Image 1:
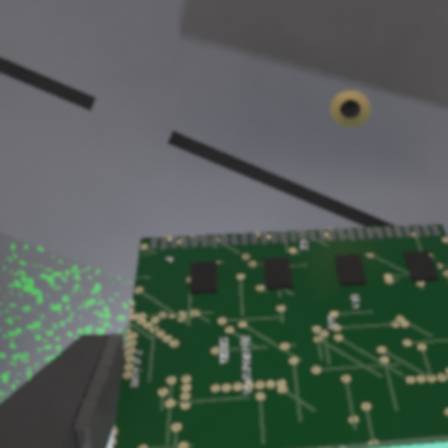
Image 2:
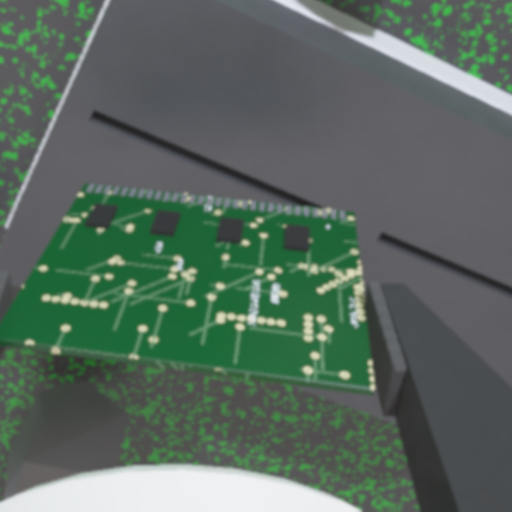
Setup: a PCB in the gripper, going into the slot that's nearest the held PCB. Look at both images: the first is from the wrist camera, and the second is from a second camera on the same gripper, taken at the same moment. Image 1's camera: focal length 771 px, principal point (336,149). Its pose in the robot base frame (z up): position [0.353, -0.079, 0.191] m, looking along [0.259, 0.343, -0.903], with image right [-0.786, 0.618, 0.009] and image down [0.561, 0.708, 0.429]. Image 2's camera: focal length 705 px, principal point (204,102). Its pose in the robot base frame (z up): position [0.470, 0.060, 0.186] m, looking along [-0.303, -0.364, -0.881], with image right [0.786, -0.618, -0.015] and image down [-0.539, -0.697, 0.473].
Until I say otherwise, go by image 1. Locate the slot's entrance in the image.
(304,194)
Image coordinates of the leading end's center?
(295,233)
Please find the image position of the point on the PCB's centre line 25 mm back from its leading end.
(307,316)
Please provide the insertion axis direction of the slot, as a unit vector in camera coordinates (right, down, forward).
[-0.01, -0.43, 0.90]
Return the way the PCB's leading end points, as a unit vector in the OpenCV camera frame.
[-0.13, -0.51, 0.85]
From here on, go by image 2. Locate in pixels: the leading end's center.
(216,199)
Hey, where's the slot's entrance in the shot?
(210,165)
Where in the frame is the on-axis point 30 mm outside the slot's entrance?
(209,243)
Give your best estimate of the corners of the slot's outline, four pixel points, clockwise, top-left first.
(93,109), (325,207), (318,217), (88,121)
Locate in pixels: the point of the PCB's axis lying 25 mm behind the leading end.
(201,263)
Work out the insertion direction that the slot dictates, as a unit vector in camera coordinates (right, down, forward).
[0.01, -0.47, 0.88]
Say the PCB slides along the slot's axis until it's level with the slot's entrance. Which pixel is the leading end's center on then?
(216,163)
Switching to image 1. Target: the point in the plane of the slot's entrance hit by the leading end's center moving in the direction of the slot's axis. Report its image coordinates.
(297,197)
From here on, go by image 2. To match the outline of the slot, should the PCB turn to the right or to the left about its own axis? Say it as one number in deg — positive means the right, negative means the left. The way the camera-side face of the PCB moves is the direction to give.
24
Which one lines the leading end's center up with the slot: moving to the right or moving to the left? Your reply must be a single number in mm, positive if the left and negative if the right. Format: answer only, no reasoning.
2
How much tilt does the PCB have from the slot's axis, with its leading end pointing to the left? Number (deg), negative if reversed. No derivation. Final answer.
-7
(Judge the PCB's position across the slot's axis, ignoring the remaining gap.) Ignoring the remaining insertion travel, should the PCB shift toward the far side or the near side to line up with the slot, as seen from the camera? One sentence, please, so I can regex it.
It should shift toward the far side.
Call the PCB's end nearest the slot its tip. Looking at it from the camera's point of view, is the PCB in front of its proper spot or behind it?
front
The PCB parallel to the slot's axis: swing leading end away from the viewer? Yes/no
No
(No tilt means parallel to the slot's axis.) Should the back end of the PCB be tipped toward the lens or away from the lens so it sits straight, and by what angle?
Away from the lens, 6°
